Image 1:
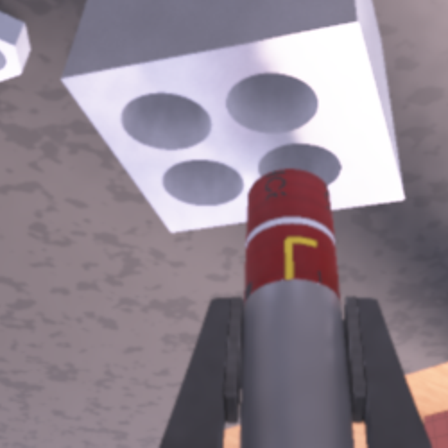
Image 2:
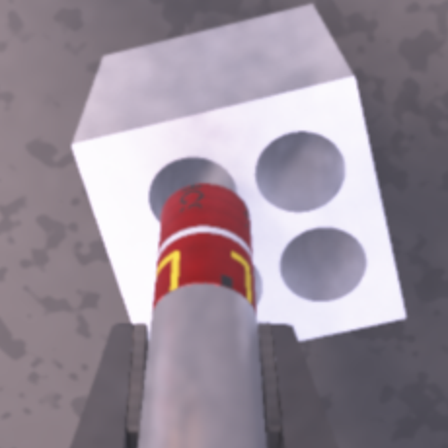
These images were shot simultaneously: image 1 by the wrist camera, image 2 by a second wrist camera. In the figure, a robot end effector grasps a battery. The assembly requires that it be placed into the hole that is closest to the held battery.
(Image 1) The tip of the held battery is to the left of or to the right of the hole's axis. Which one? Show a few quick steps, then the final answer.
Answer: Tip at [288, 196], hole at [299, 168]
Gap along the axis ≈ 7.5 mm
Pushed straight in, it lands at [288, 167]
Its miss has a component of 11.2 px to the left
Scale that way ≈ 4.38 px/mm
Offset = 11.2 / 4.38 = 2.6 mm
So: left
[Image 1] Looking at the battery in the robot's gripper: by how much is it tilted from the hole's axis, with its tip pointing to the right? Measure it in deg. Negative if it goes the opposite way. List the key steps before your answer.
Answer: Tip at [288, 196]
30 mm back along its center line: [293, 324]
If it were straight, that would be at [289, 335]
The difference has a component of 4.1 px to the right
At about 5.39 px/mm, that's 4.1 / 5.39 = 0.8 mm
Its rear end leans asin(0.8 / 30) = 2° that way, so its tip points to the left
So: -2
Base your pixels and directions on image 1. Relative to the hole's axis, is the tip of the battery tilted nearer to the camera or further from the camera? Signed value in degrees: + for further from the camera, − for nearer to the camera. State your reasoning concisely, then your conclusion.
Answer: Tip at [288, 196]
30 mm back along its center line: [293, 324]
If it were straight, that would be at [289, 335]
The difference has a component of 9.8 px nearer to the camera
At about 2.31 px/mm, that's 9.8 / 2.31 = 4.2 mm
Its rear end leans asin(4.2 / 30) = 8° that way, so its tip points further from the camera
So: 8
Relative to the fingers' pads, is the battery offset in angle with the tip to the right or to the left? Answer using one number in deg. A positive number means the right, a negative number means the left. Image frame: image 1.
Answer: -1
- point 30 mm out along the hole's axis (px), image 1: [302, 297]
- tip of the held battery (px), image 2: [205, 218]
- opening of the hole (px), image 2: [193, 197]
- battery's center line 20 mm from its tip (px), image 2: [204, 293]
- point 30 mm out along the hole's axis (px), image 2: [192, 286]
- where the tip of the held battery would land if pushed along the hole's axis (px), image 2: [205, 199]
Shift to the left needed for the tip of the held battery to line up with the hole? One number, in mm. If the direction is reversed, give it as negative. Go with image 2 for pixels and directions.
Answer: 2.6
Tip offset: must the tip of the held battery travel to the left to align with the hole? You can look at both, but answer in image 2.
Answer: yes
